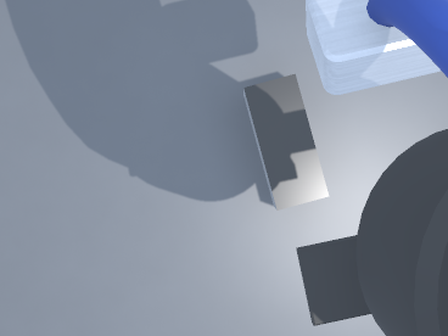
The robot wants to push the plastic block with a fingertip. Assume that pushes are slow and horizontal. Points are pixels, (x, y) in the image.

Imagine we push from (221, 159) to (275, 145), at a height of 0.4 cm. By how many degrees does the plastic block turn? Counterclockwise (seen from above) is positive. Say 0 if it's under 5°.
0
